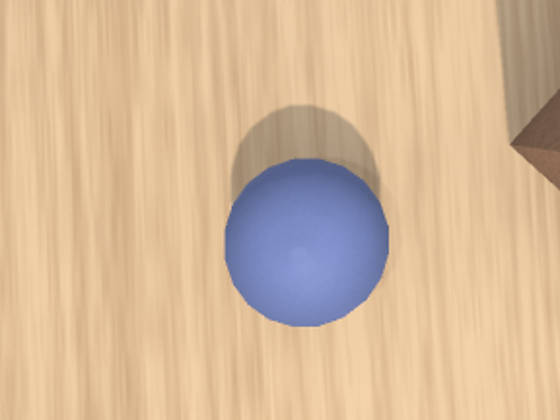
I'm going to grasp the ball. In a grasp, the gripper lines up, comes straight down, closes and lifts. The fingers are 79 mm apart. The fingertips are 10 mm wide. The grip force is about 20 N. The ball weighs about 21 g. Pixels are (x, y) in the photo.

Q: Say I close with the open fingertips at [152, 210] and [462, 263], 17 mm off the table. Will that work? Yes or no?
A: Yes
